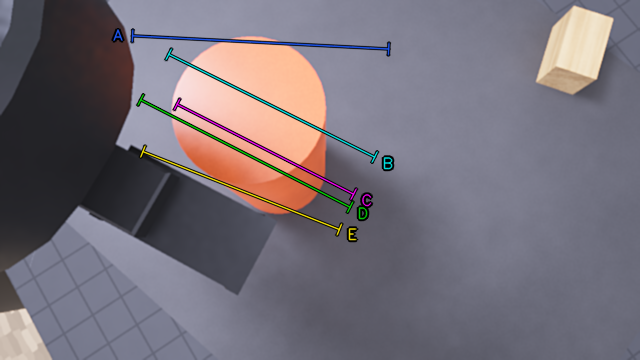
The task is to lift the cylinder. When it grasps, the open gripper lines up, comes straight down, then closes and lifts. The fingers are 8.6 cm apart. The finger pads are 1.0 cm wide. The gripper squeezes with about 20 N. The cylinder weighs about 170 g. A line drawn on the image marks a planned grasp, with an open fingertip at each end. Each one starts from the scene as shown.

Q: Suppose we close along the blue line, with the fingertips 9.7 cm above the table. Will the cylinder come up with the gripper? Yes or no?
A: No

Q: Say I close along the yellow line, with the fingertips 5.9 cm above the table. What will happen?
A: It slips out as the fingers close.
